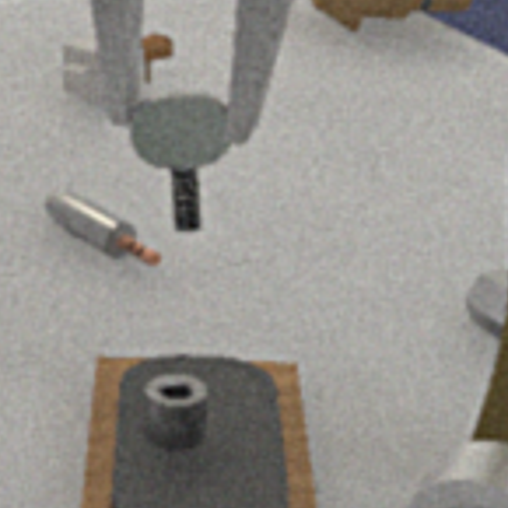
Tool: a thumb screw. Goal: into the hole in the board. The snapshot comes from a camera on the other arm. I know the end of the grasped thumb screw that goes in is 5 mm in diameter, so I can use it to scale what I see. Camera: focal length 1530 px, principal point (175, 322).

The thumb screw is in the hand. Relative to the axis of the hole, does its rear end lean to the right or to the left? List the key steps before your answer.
Tip at (187, 228)
20 mm back along its center line: (180, 116)
If it were straight, that would be at (192, 117)
The difference has a component of 11.1 px to the left
At about 6.04 px/mm, that's 11.1 / 6.04 = 1.8 mm
Its rear end leans asin(1.8 / 20) = 5° that way, so its tip points to the right
Answer: left
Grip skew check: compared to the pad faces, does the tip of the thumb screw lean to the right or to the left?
right
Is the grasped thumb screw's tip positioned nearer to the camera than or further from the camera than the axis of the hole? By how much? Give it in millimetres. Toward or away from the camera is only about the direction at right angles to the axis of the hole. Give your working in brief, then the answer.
Tip at (187, 228), hole at (176, 389)
Gap along the axis ≈ 30.0 mm
Pushed straight in, it lands at (181, 380)
Its miss has a component of 9.1 px further from the camera
Scale that way ≈ 2.75 px/mm
Offset = 9.1 / 2.75 = 3.3 mm
Answer: 3.3 mm further
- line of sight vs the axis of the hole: 60 deg
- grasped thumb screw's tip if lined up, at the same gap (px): (182, 235)
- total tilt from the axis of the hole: 6 deg
